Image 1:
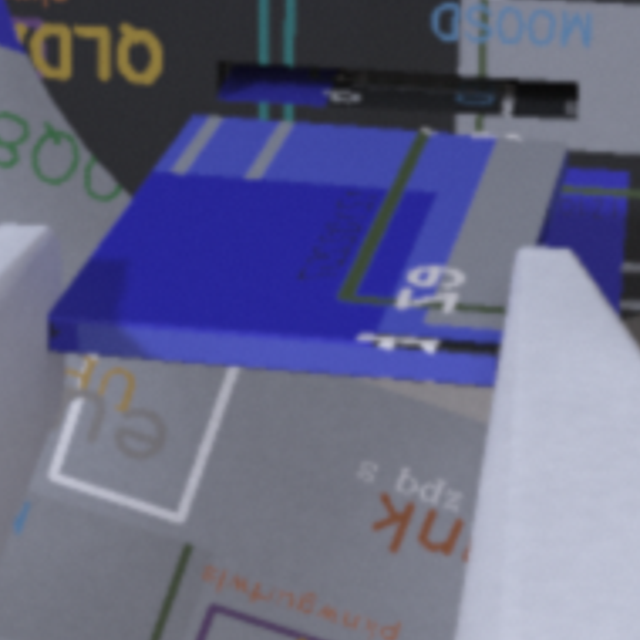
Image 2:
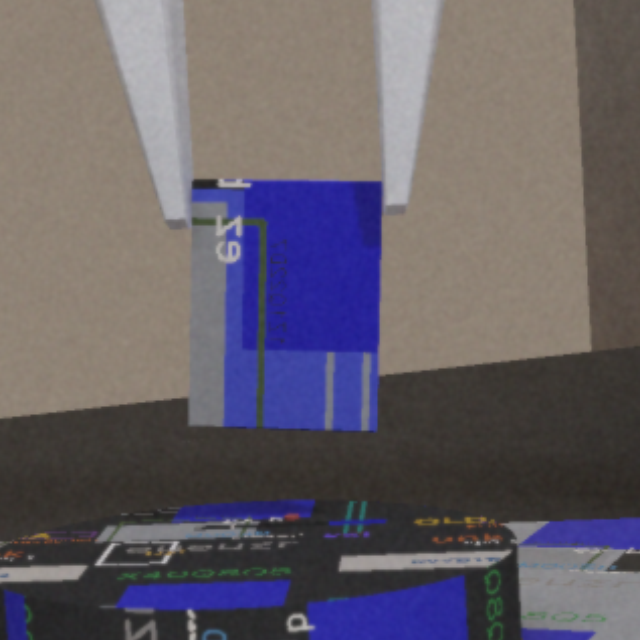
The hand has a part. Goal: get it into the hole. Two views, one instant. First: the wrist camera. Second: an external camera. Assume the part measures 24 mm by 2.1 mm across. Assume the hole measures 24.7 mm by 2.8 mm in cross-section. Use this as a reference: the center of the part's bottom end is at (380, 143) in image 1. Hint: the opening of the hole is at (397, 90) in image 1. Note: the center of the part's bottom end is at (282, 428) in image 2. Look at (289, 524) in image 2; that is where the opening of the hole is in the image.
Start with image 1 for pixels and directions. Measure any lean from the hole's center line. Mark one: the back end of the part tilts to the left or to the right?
left

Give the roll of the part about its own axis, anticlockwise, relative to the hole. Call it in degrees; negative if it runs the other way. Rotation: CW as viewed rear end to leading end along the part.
+1

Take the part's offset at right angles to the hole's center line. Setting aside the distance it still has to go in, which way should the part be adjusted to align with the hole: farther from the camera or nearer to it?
Farther

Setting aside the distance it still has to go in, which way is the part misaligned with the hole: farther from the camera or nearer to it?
Nearer
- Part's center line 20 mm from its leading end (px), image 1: (317, 264)
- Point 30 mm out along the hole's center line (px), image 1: (349, 263)
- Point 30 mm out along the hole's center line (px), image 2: (275, 295)
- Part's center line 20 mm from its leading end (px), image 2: (285, 274)
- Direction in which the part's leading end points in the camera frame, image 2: [-0.01, 1.00, 0.10]
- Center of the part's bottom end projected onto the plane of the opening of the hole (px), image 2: (288, 526)
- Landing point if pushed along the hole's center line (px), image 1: (398, 77)
